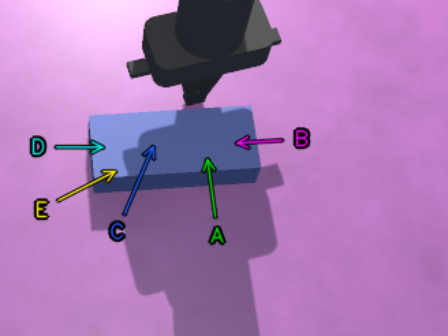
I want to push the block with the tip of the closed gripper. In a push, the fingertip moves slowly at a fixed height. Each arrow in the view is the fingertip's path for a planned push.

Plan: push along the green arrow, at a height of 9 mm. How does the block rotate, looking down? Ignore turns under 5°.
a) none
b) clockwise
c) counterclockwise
c

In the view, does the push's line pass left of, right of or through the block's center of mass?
Right of it

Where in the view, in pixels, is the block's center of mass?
(172, 149)

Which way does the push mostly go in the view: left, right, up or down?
up
